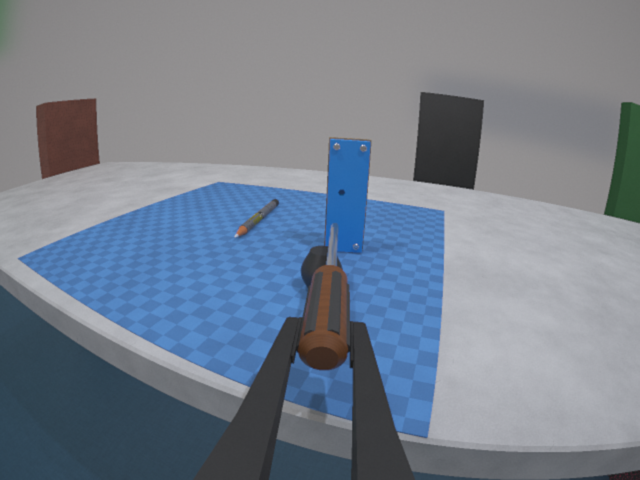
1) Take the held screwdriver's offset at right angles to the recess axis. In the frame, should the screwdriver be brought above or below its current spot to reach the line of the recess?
Above
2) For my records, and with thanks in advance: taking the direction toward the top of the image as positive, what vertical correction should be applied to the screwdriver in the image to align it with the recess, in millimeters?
+14.3 mm
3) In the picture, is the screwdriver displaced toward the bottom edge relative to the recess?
Yes
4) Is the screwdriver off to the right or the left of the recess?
It's off to the left.
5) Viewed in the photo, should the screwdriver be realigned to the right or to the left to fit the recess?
Right
